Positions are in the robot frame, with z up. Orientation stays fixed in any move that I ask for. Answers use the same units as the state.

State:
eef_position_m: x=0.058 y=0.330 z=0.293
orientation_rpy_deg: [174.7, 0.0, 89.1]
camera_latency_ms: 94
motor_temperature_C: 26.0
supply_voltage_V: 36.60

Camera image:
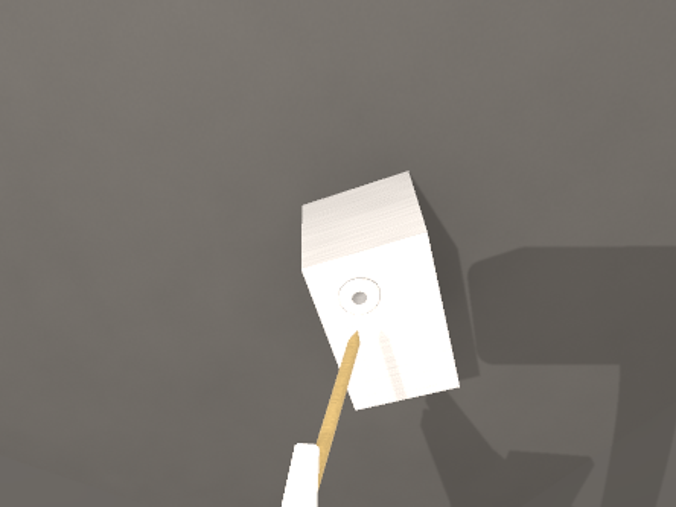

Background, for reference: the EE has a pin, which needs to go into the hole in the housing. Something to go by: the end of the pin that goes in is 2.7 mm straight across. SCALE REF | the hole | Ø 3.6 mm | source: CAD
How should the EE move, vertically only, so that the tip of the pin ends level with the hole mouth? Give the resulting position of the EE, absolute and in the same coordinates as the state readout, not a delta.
x=0.058 y=0.330 z=0.279

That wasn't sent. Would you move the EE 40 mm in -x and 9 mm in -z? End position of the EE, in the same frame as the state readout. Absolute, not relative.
x=0.018 y=0.330 z=0.284
